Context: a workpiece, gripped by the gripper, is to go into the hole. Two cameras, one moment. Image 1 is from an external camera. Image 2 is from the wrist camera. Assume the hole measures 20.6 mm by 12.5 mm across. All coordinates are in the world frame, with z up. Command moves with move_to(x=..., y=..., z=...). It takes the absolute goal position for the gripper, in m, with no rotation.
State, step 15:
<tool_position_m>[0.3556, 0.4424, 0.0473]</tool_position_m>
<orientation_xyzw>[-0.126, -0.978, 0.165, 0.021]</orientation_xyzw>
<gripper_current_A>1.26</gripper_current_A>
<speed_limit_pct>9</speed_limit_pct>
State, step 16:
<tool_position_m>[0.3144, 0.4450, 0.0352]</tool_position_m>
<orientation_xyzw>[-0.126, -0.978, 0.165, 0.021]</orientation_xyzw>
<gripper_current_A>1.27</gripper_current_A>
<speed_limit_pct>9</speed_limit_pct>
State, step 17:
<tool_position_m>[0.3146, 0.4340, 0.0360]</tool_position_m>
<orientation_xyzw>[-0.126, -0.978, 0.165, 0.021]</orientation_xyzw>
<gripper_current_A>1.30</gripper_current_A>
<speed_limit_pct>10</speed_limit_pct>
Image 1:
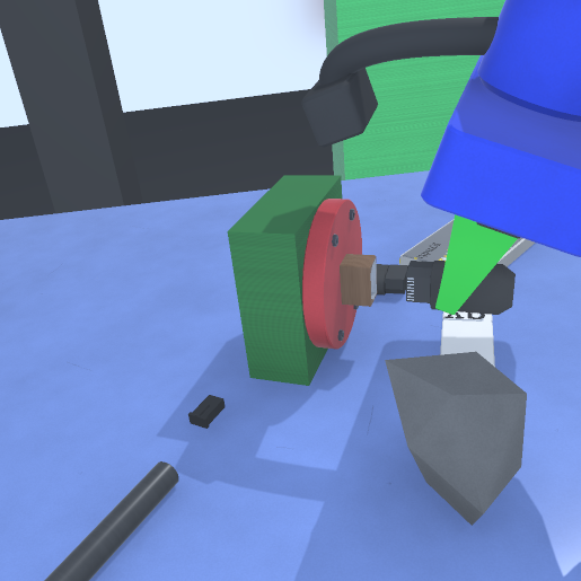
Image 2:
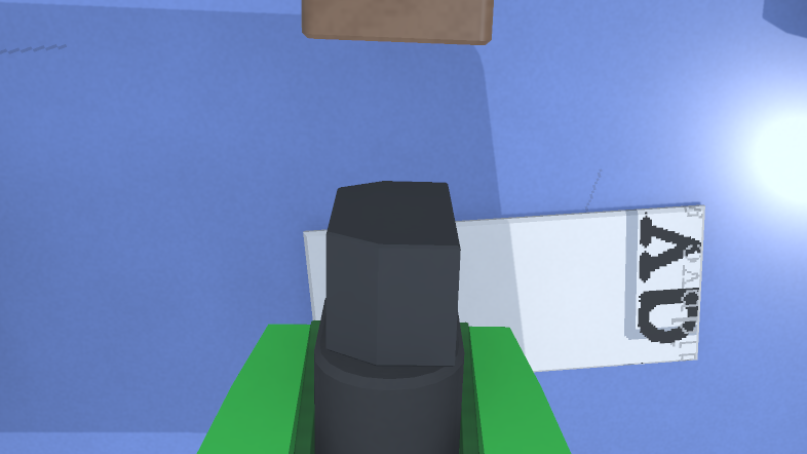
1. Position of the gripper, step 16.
[0.3144, 0.4450, 0.0352]
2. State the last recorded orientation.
[-0.126, -0.978, 0.165, 0.021]
